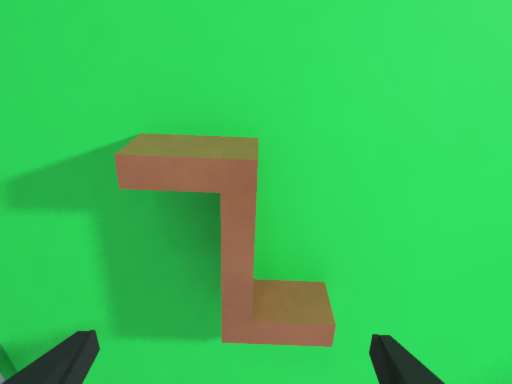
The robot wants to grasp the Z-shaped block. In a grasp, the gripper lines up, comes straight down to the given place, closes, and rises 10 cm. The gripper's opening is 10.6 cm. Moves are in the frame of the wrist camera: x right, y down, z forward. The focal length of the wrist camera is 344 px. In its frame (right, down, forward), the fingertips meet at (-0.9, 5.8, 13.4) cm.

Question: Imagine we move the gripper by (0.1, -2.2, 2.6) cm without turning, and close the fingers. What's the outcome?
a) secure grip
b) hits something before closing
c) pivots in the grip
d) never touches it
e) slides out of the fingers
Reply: d
